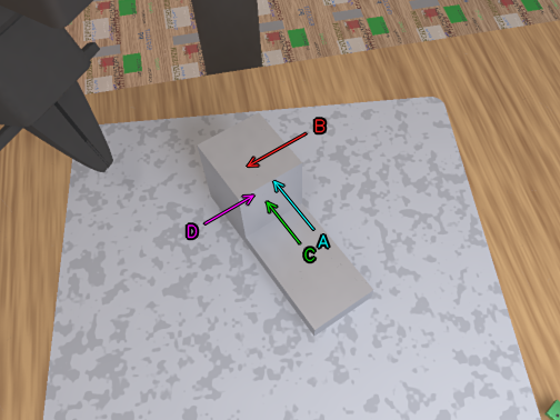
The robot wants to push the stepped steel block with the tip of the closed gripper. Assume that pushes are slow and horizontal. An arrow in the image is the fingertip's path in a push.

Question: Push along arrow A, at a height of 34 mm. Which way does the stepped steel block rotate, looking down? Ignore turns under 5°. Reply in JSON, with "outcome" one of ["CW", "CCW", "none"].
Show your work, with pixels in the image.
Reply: The push goes from [313, 229] to [274, 181].
In the image, it goes mostly up.
The center of mass is at [266, 202]. Projected to the push's height, it's at [265, 196].
The push's line passes right of the center of mass.
Pushing up, right of the center of mass, turns it counterclockwise.
Answer: {"outcome": "CCW"}
